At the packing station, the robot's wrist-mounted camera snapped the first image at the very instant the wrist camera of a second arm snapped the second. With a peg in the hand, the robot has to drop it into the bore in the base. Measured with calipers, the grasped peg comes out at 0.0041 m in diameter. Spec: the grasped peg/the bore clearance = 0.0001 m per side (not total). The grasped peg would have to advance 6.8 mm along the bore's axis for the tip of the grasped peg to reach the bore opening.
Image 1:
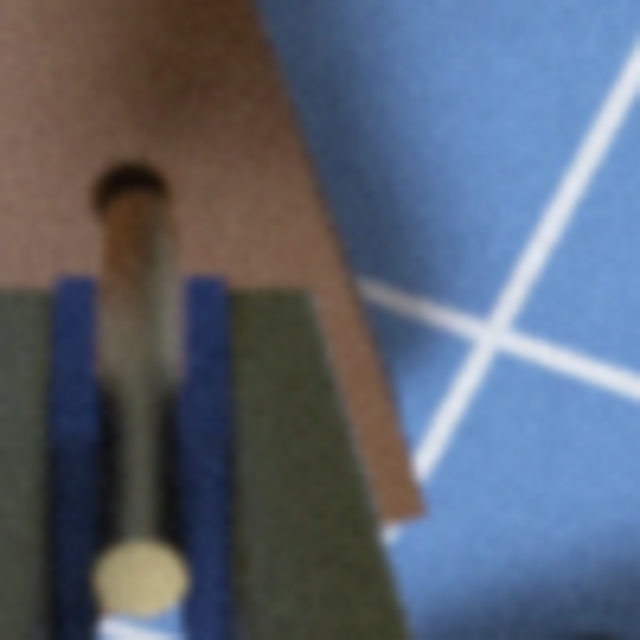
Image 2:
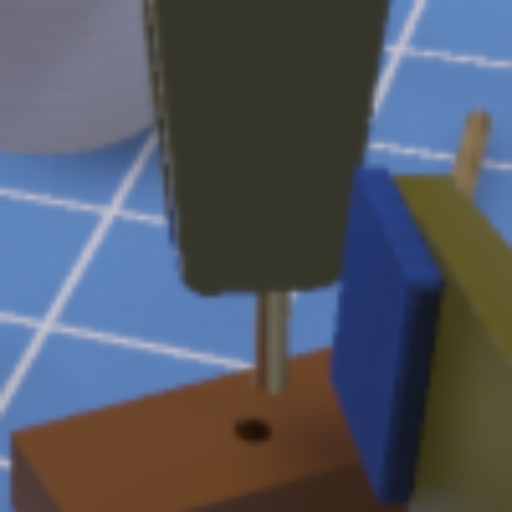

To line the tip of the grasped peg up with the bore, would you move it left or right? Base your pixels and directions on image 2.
left
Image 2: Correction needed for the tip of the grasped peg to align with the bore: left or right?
left
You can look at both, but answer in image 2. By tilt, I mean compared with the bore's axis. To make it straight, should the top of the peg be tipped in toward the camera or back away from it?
It should be tipped 4 degrees in toward the camera.
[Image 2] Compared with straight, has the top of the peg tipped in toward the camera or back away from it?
It has tipped 4 degrees back away from the camera.
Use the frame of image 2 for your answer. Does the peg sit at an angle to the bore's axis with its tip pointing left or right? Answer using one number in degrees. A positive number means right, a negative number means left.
1
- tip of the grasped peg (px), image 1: [140, 223]
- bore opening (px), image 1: [131, 198]
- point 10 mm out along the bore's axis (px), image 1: [143, 281]
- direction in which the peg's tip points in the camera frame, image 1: [0.00, -0.44, 0.90]
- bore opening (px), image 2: [253, 429]
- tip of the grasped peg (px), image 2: [271, 383]
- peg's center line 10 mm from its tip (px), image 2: [272, 311]
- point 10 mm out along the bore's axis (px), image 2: [255, 362]
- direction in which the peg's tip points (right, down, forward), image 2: [0.08, 0.90, 0.44]
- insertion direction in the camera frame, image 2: [0.08, 0.86, 0.50]
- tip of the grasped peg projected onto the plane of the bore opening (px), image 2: [269, 428]
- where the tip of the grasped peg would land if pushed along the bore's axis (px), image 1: [133, 168]
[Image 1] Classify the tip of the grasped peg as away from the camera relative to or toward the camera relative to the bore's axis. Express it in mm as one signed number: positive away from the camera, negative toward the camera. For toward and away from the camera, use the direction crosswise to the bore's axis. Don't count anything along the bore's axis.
-1.9
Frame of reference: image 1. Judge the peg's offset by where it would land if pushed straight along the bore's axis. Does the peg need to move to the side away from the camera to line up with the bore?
Yes
